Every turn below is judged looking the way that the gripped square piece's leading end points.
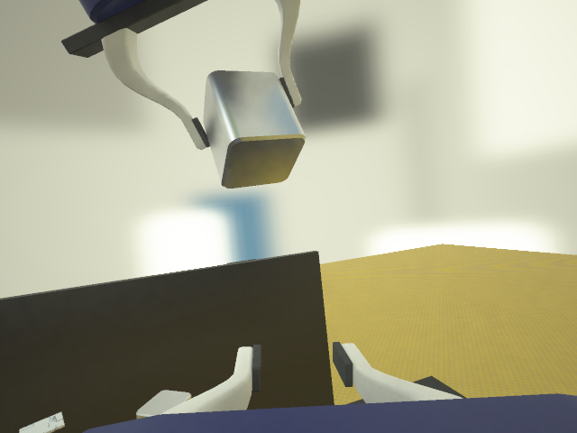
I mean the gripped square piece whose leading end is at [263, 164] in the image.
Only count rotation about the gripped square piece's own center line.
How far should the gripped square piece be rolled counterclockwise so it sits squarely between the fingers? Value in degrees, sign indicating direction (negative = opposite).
-29.0
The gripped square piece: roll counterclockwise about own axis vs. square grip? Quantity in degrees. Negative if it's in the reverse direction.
+29.0
